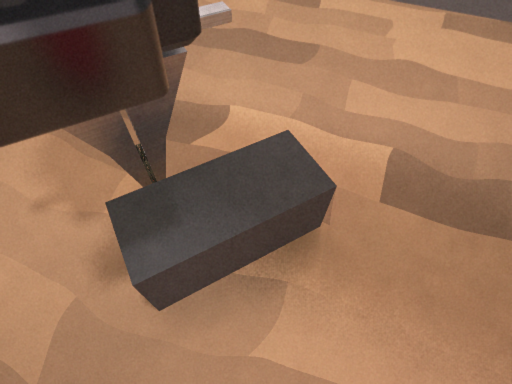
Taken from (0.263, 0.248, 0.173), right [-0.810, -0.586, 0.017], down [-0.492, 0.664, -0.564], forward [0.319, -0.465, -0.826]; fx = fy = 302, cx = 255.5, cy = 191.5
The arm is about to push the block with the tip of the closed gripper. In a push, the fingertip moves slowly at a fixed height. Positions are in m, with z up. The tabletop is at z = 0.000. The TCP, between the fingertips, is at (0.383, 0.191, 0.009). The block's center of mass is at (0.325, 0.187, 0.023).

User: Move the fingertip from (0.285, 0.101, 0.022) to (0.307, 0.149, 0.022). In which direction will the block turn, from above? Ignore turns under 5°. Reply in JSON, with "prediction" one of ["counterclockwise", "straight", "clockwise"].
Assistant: {"prediction": "straight"}
